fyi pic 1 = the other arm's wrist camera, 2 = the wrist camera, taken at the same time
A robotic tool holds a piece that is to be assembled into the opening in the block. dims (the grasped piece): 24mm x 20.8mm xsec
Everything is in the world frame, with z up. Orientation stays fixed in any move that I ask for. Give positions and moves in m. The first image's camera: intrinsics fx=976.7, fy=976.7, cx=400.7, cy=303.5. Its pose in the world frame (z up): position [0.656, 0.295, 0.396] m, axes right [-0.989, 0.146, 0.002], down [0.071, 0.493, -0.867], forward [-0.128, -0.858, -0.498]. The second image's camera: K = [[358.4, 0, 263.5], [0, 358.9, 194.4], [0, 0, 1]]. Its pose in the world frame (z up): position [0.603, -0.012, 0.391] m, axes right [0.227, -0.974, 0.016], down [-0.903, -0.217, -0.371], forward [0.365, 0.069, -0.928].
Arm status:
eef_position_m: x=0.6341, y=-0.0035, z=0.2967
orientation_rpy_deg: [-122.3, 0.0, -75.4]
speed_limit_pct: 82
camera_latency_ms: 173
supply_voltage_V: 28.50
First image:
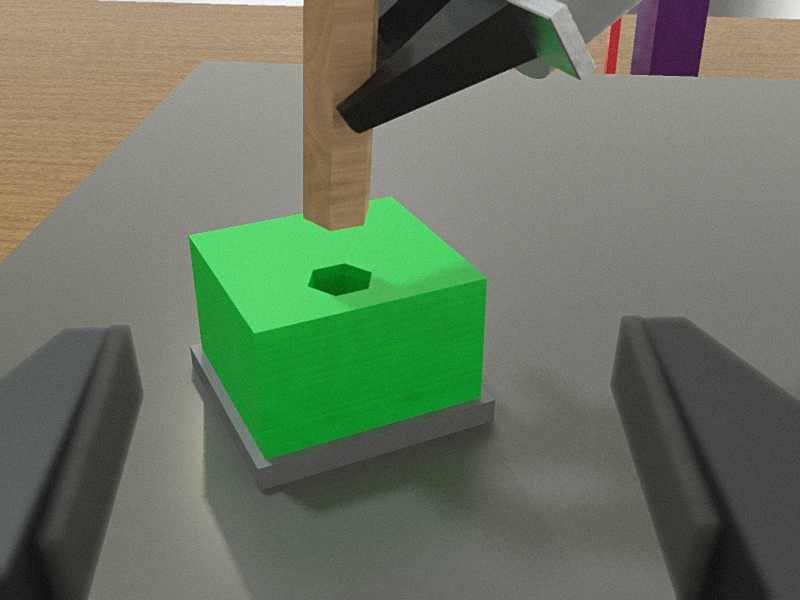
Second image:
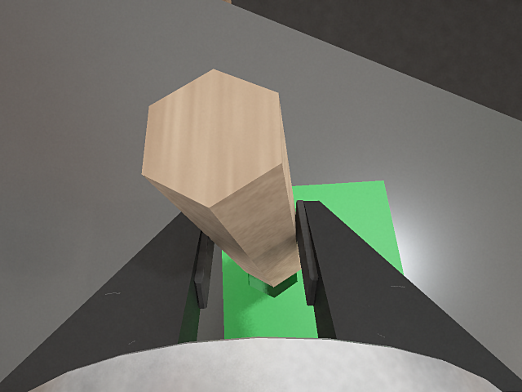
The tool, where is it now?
x=0.6341, y=-0.0035, z=0.2967
